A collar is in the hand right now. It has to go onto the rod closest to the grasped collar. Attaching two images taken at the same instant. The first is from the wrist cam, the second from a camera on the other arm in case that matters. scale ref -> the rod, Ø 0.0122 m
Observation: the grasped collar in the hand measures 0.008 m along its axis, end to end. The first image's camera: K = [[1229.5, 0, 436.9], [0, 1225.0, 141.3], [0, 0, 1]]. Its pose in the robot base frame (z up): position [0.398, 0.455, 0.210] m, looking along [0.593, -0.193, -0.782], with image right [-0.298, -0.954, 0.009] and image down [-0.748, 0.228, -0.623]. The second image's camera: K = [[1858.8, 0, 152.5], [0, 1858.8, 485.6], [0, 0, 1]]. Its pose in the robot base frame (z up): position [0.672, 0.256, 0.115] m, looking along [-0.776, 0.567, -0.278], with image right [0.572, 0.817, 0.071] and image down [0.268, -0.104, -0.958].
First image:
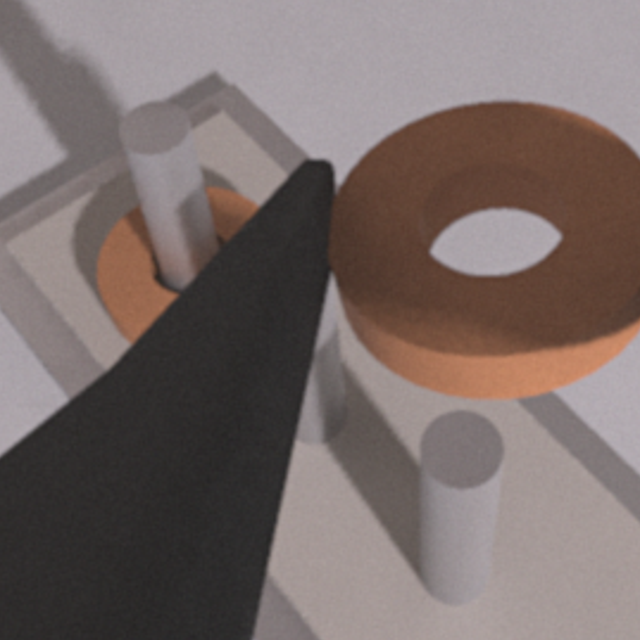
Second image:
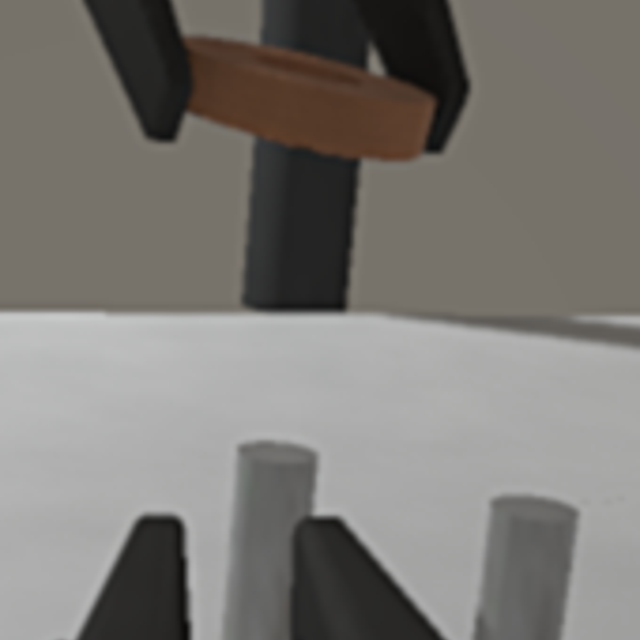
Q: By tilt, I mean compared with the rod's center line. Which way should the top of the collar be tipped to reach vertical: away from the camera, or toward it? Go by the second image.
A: away
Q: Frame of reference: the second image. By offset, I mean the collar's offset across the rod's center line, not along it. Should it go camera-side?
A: No.
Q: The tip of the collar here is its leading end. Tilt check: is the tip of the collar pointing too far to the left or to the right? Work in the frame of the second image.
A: left
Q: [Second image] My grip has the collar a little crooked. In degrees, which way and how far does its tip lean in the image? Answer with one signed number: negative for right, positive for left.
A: 9°
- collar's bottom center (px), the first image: (498, 262)
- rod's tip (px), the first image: (461, 448)
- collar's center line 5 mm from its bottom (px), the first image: (494, 234)
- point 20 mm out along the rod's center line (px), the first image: (465, 383)
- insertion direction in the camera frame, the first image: [-0.01, 0.62, 0.78]
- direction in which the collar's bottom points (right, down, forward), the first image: [0.11, 0.70, 0.71]
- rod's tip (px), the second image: (277, 451)
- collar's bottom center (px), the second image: (291, 125)
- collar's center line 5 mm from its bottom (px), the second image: (300, 90)
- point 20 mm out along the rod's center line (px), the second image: (290, 318)
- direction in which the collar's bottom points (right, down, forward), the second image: [-0.22, 0.92, 0.33]
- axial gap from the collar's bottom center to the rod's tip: 47.7 mm
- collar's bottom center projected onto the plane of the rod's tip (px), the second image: (261, 454)
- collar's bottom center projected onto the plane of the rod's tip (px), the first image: (482, 442)
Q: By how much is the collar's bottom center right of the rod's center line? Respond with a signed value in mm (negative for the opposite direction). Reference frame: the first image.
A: +2.9
